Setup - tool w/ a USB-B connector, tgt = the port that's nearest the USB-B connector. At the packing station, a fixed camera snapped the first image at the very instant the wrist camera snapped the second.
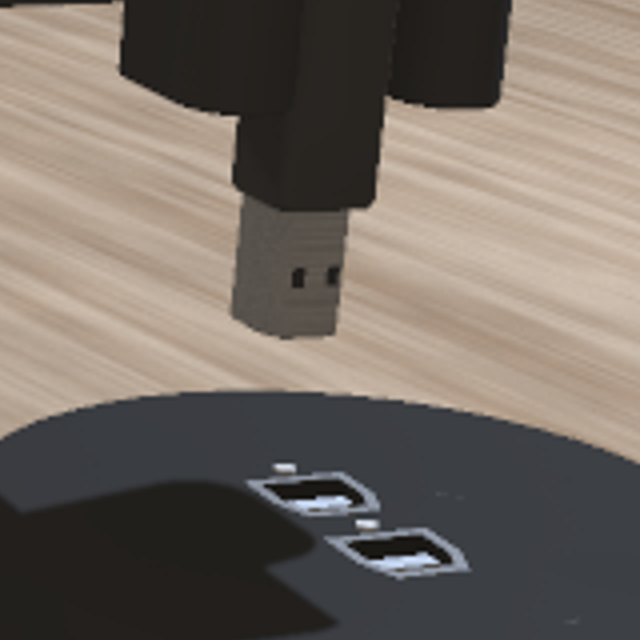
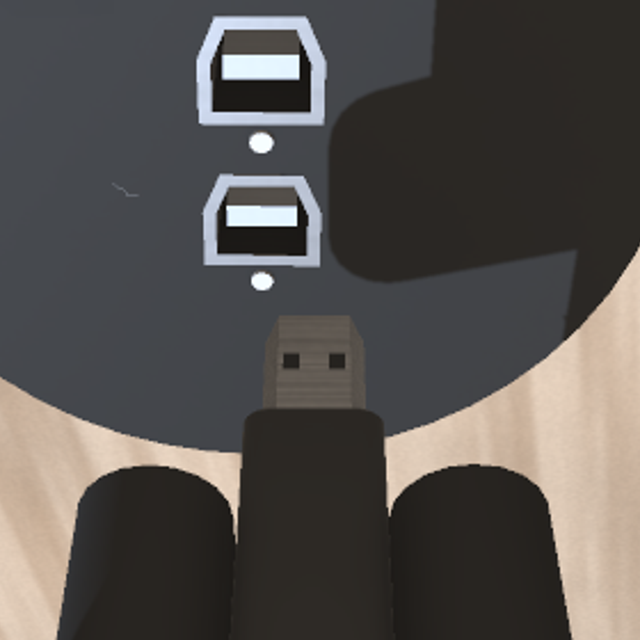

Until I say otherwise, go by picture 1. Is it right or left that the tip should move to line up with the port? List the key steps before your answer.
Tip at [288, 326], port at [319, 495]
Gap along the axis ≈ 16.3 mm
Pushed straight in, it lands at [270, 496]
Its miss has a component of 48.3 px left
Scale that way ≈ 10.85 px/mm
Offset = 48.3 / 10.85 = 4.5 mm
Answer: Right
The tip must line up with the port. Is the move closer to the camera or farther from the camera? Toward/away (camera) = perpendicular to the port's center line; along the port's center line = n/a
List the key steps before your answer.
Picture 1: tip at [288, 326], port at [319, 495]
Picture 2: tip at [314, 347], port at [261, 221]
Let g be the gap along the axis, d the offset away from picture 1's camera, and s the offset to the right in picture 1
s ≈ -4.4 mm
In picture 1 it looks 14.8 mm out along the axis: 0.94 g + 0.34 d = 14.8
In picture 2 it looks 10.1 mm out along the axis: 0.59 g + 0.71 d - 0.39 s = 10.1
Solving: g = 16.4 mm, d = -1.8 mm
Answer: Farther
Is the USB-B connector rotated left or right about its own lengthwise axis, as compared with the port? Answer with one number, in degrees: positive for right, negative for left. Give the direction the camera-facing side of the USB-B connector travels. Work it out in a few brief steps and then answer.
Across its tip, its midline runs from [249, 329] to [325, 324]
Matched to the port, that would run from [249, 329] to [326, 324]
So it's rolled about 1° right
Answer: 1
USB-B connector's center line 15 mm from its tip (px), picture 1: [305, 164]
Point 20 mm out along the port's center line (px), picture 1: [341, 287]
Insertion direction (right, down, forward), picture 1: [-0.11, 0.94, 0.31]
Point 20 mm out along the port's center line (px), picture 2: [255, 370]
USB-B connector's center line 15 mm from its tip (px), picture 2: [313, 481]
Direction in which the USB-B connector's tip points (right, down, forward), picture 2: [0.05, -0.69, 0.72]
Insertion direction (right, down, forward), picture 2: [0.04, -0.69, 0.72]
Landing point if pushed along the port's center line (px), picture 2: [314, 228]
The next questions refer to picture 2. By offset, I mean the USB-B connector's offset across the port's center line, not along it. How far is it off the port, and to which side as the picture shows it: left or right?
4.8 mm to the right
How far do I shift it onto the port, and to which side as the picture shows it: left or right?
4.8 mm to the left
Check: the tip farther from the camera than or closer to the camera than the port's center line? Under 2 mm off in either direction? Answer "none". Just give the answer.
none
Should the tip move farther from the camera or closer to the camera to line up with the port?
Closer
